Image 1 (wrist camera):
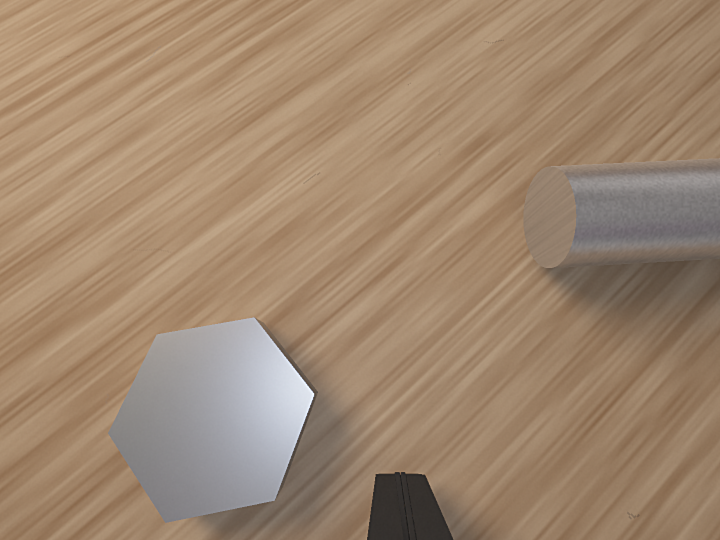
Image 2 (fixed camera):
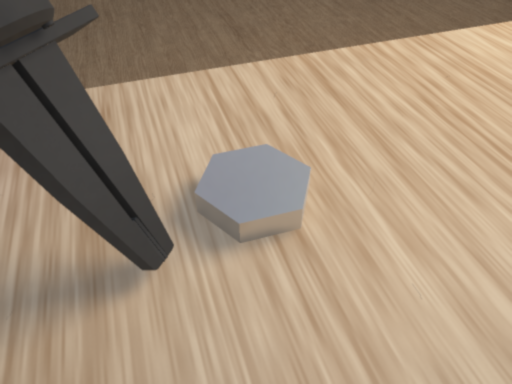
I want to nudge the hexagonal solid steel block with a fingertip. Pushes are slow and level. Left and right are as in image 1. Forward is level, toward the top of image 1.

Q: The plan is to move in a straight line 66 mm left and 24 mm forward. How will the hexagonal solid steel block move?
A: It slides along with almost no turn.
